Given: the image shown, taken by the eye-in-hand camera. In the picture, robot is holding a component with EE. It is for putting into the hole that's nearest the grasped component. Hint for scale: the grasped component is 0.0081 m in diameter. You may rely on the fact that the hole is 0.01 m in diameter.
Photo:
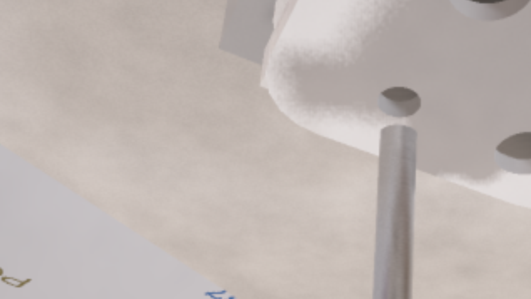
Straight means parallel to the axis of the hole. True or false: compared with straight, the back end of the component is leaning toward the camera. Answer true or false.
false

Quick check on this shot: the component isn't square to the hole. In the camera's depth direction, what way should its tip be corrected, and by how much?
Away from the camera, 11°

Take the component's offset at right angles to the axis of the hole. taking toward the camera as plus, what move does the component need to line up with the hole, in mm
-4.2 mm

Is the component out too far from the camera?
No

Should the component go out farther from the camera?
Yes
